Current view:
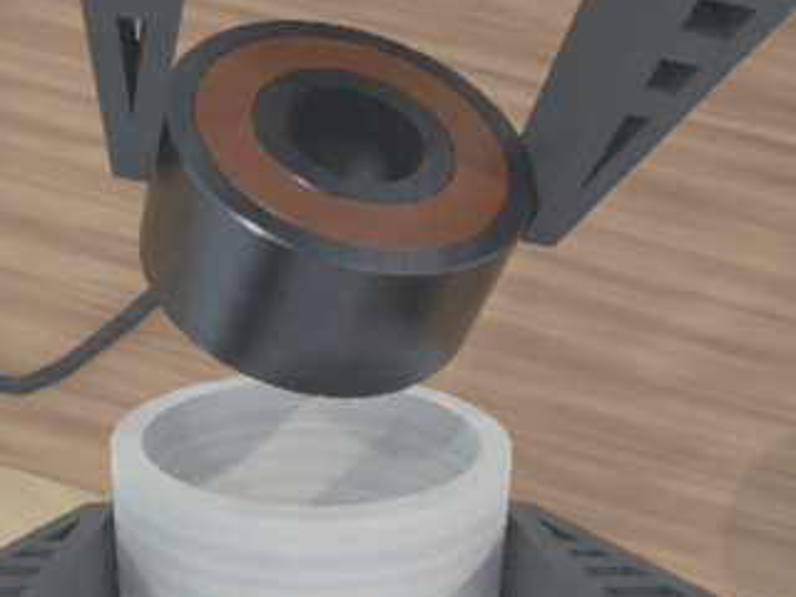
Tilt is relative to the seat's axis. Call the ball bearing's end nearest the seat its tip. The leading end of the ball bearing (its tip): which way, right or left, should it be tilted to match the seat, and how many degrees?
Right, 14°
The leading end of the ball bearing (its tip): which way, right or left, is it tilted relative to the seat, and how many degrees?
Left, 14°
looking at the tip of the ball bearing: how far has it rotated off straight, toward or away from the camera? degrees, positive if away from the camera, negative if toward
+31°
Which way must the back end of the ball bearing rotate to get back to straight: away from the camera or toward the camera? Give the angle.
Away from the camera, 31°
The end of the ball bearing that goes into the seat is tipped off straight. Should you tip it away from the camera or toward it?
toward
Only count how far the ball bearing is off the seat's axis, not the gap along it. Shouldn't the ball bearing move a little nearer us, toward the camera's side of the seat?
Yes
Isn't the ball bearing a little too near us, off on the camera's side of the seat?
No
